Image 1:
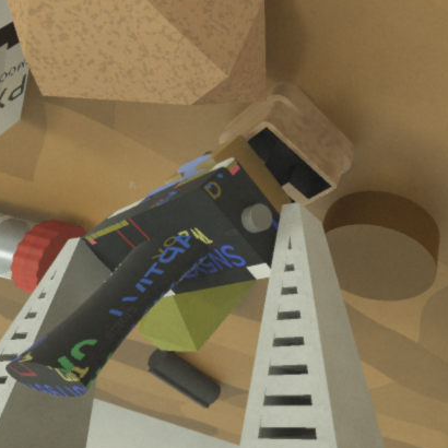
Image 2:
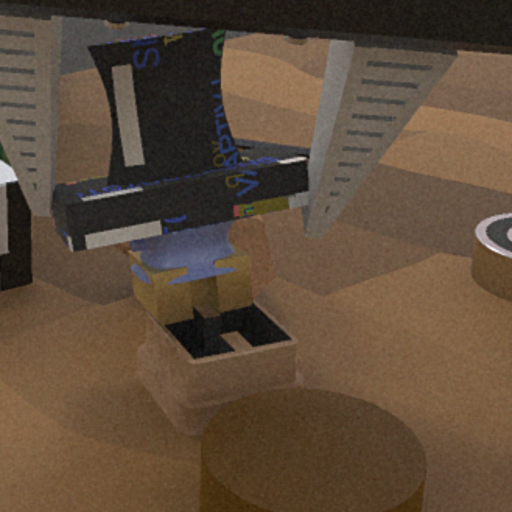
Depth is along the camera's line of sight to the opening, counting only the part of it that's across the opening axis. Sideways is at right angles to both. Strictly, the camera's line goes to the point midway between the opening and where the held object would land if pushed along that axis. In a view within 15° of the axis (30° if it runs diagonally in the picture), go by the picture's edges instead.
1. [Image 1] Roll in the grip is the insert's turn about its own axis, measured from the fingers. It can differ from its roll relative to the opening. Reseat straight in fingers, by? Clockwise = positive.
+15.0°
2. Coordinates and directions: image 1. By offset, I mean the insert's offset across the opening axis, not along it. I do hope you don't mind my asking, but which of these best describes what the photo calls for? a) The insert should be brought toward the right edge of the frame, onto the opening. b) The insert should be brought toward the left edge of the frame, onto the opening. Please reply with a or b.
a
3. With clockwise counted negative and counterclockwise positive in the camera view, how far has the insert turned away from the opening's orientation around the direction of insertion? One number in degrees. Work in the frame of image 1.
-6.5°
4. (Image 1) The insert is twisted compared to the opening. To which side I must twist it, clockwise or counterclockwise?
Counterclockwise
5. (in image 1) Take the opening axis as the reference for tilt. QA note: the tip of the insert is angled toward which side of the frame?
Right
